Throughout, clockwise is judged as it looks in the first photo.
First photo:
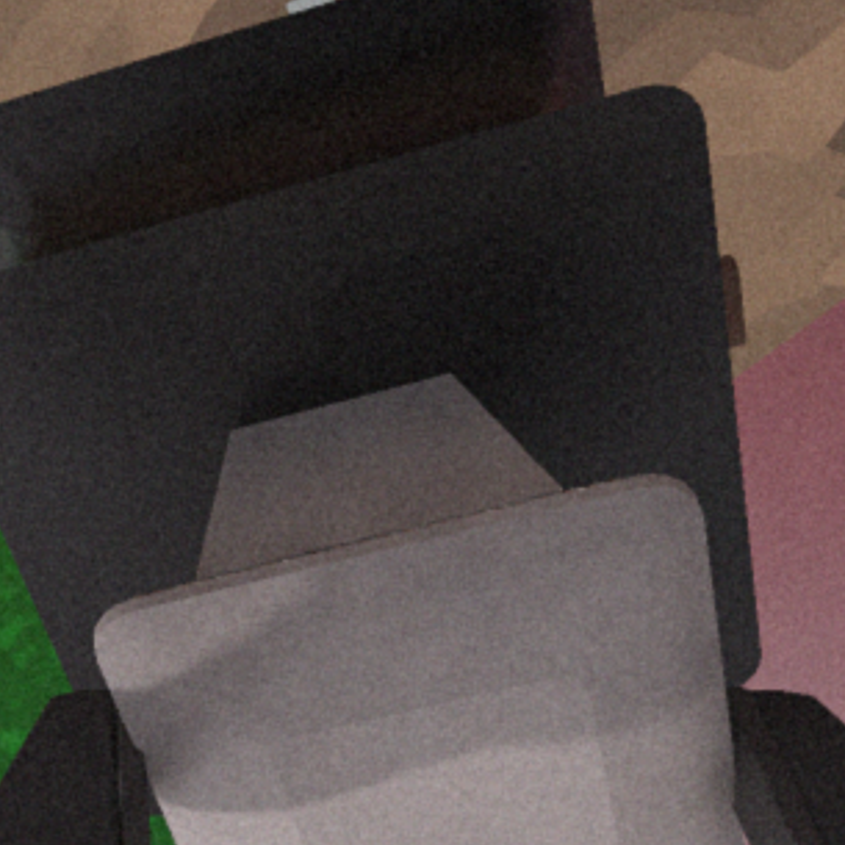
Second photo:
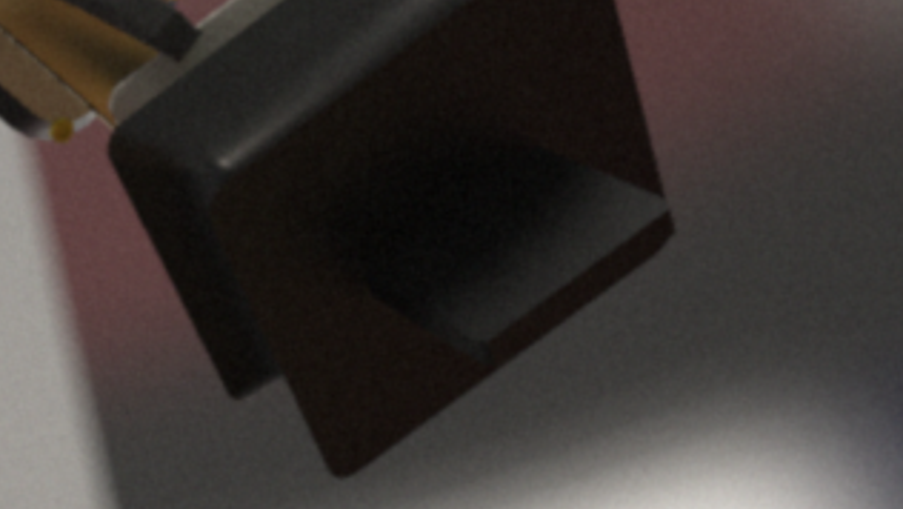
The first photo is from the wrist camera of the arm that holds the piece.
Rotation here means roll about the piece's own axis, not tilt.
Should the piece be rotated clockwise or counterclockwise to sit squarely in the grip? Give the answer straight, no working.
Clockwise

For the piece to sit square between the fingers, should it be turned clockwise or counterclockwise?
Clockwise
